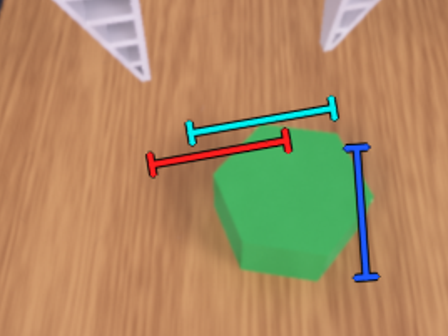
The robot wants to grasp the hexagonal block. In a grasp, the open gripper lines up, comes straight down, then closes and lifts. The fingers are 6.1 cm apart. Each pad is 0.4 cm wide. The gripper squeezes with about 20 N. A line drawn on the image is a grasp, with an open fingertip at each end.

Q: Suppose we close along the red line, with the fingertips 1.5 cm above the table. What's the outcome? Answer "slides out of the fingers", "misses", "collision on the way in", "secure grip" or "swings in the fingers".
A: collision on the way in
